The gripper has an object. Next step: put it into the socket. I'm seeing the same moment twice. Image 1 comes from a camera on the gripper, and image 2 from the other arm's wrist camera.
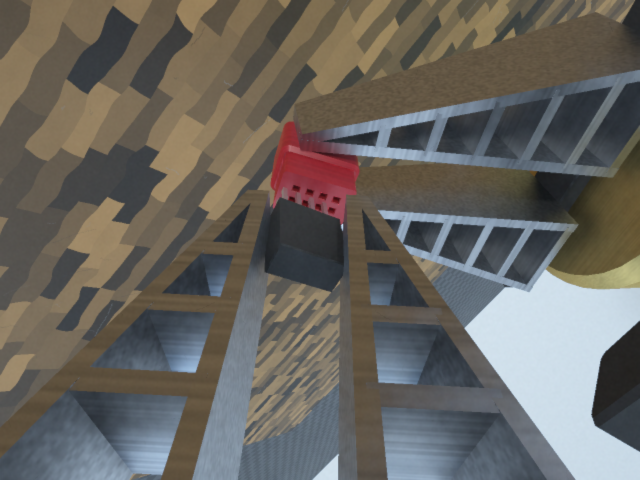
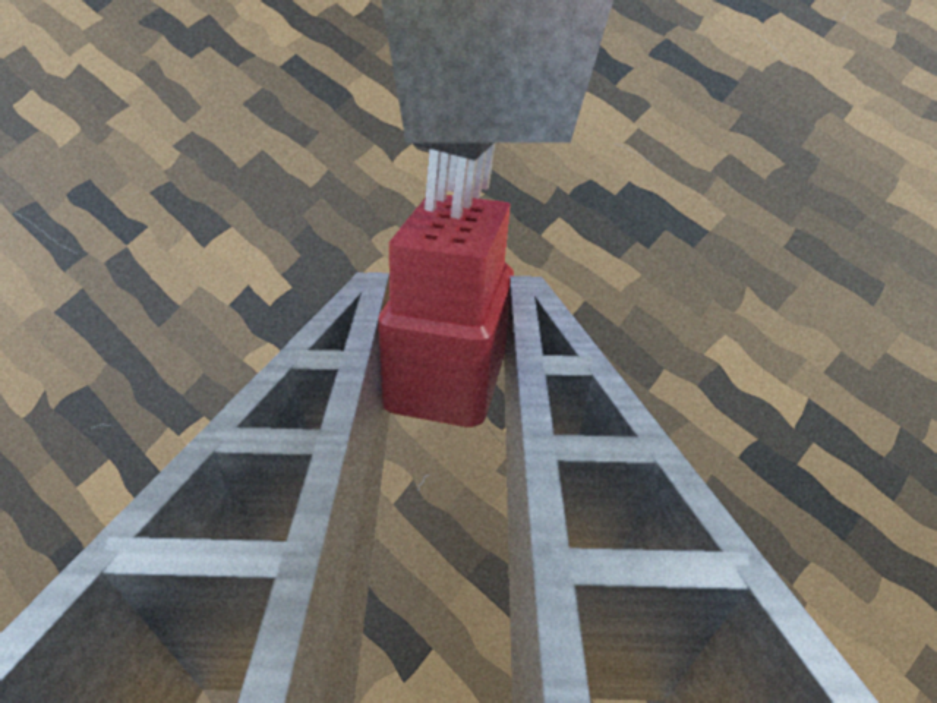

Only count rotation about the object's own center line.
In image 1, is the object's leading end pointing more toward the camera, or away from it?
Away
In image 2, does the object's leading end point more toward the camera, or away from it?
Away
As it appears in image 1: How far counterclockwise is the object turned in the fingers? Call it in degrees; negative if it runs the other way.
-24
